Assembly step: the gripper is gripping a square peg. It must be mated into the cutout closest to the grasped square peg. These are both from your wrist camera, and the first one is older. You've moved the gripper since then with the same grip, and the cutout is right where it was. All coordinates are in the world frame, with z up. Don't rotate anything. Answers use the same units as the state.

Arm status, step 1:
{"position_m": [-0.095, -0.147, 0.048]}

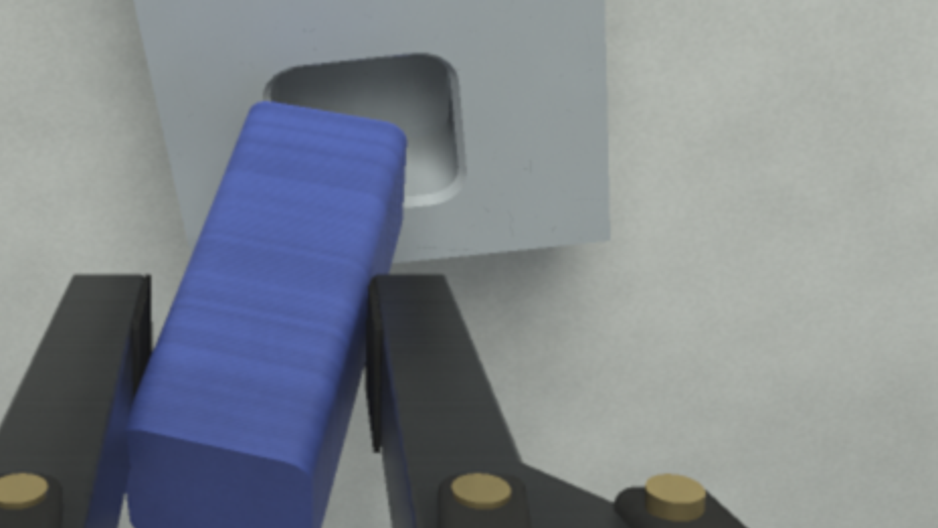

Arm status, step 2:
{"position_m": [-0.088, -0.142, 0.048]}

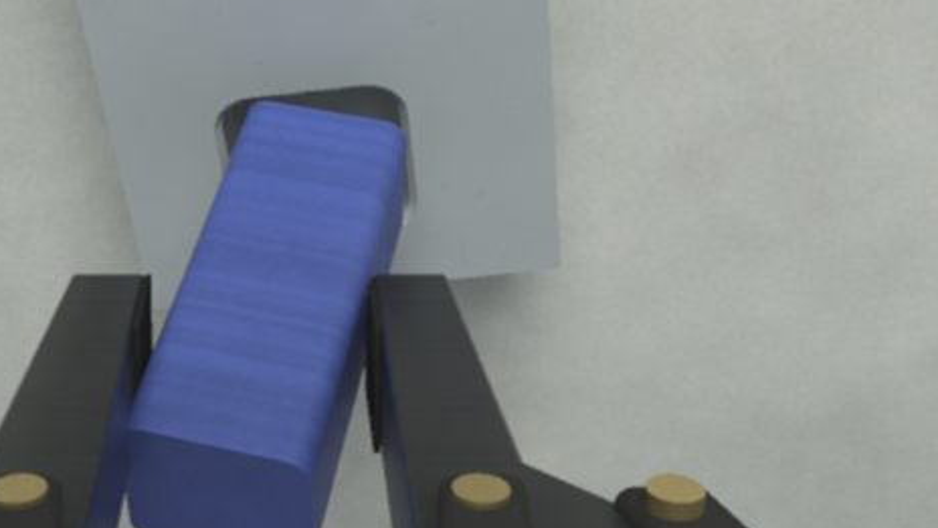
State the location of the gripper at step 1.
[-0.095, -0.147, 0.048]

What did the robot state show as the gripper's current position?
[-0.088, -0.142, 0.048]
